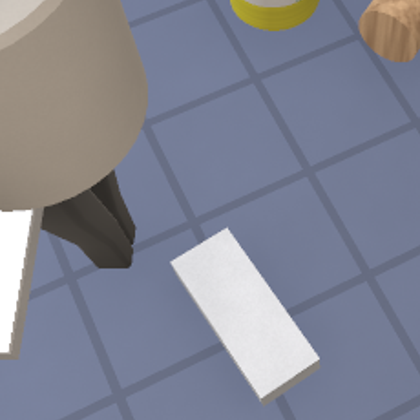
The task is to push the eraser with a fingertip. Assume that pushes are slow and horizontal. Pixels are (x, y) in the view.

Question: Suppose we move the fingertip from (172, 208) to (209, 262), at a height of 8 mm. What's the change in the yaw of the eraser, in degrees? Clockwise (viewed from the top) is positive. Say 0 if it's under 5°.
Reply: 0
